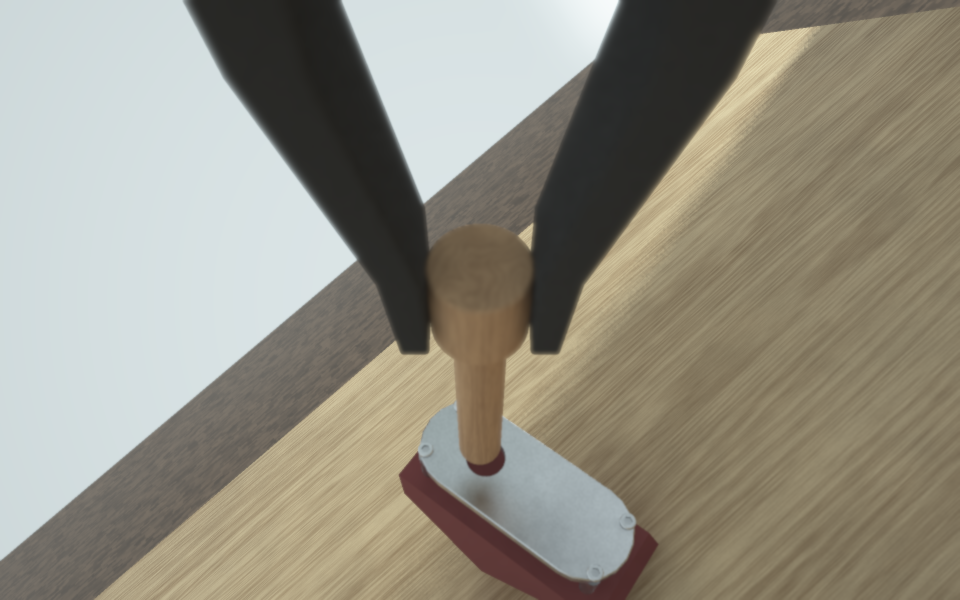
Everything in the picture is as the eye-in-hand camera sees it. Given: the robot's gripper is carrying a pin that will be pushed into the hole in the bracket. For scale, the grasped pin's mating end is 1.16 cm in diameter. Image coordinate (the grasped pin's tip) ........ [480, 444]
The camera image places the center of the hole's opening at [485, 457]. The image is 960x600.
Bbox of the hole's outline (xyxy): [465, 438, 505, 476]
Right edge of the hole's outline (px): [505, 457]
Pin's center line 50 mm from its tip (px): [480, 362]
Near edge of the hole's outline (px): [485, 476]
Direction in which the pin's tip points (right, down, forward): [0.00, 0.53, 0.85]
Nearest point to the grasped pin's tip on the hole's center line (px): [486, 427]
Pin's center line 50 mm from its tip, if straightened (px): [479, 366]
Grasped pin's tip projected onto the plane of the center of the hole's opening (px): [480, 472]
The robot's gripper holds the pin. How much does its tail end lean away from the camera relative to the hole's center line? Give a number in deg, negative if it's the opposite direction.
1
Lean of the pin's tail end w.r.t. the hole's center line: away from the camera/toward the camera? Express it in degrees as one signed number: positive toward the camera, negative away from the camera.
-1
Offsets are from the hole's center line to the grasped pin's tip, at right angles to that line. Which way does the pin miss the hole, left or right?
left
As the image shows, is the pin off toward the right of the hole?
No
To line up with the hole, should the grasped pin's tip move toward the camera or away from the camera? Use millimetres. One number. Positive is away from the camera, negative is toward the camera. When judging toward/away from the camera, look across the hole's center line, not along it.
5
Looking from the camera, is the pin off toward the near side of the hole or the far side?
Near side
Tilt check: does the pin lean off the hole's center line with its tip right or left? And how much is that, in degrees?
0 degrees
